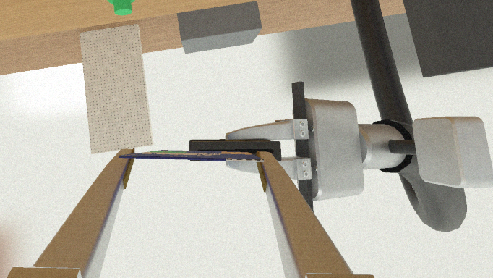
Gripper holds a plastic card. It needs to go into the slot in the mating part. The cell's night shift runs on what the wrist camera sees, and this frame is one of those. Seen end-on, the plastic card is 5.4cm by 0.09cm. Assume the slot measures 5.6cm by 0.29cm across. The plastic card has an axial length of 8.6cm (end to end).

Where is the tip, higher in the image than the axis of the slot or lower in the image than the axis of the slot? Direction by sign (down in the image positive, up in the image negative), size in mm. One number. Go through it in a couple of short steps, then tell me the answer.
Tip at (204, 151), slot at (235, 151)
Gap along the axis ≈ 31.5 mm
Pushed straight in, it lands at (203, 149)
Its miss has a component of 1.7 px up in the image
Scale that way ≈ 1.4 px/mm
Offset = 1.7 / 1.4 = 1.2 mm
Answer: -1.2

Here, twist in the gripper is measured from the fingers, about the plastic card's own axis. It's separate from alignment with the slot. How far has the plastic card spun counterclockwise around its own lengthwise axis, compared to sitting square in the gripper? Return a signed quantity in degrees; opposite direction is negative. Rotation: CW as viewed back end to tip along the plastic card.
0

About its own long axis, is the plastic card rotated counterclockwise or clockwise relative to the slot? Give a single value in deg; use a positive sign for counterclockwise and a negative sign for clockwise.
-2

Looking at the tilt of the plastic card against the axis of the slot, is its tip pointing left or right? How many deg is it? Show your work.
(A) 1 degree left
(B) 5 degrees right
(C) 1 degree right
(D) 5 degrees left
Tip at (204, 151)
50 mm back along its center line: (197, 154)
If it were straight, that would be at (206, 156)
The difference has a component of 9.0 px left
At about 2.08 px/mm, that's 9.0 / 2.08 = 4.3 mm
Its back end leans asin(4.3 / 50) = 5° that way, so its tip points right
Answer: B

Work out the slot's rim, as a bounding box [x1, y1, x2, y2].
[197, 149, 273, 153]
